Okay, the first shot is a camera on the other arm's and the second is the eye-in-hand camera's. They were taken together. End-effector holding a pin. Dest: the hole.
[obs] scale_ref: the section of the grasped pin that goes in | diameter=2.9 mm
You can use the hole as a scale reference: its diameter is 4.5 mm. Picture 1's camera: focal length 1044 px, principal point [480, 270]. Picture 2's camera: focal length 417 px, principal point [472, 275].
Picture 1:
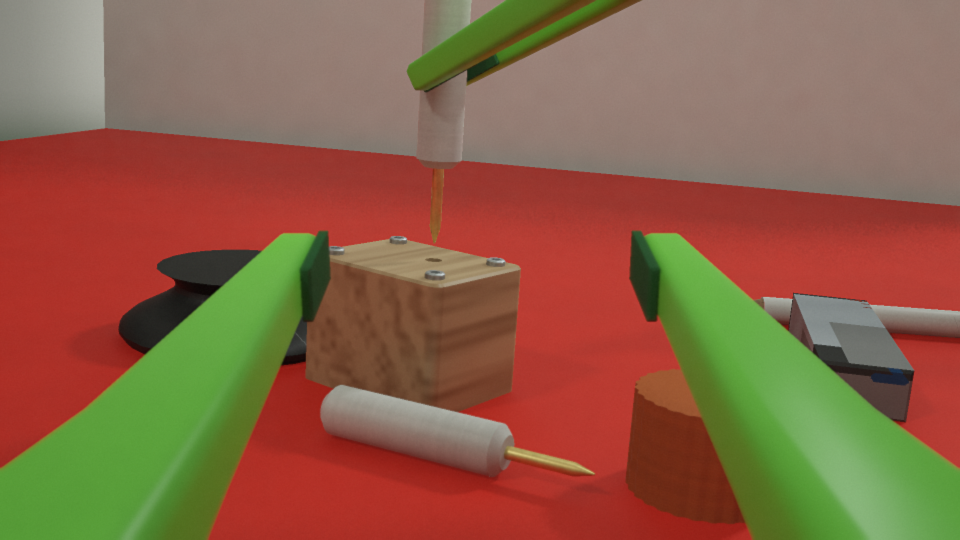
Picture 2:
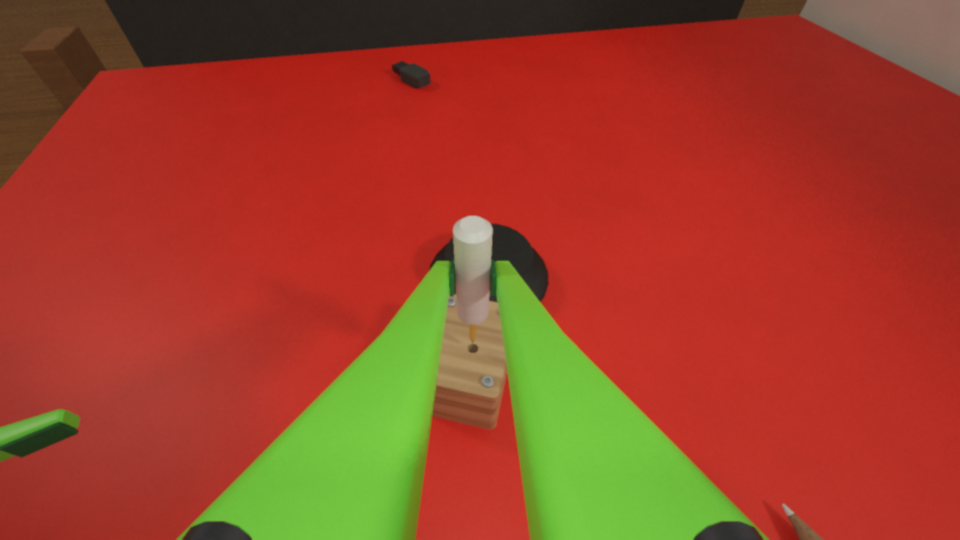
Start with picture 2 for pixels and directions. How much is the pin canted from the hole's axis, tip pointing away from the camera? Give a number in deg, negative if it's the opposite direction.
0
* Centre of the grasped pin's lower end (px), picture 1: [434, 243]
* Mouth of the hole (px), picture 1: [433, 260]
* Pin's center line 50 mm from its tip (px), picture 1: [445, 43]
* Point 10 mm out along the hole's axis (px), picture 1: [435, 221]
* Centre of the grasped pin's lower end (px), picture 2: [472, 342]
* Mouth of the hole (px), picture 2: [473, 348]
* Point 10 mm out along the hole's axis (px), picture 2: [473, 335]
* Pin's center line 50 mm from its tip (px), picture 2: [472, 258]
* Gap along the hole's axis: 4.4 mm
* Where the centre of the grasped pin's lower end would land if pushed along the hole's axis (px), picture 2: [472, 348]
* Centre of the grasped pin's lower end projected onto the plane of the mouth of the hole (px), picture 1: [433, 260]
